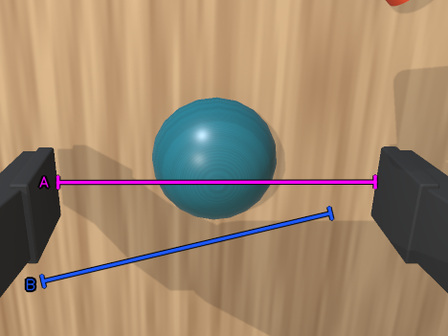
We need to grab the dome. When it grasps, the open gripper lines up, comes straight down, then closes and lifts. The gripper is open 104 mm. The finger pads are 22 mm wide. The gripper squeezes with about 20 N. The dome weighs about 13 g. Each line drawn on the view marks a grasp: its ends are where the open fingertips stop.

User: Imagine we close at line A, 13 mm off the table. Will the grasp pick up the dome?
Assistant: No
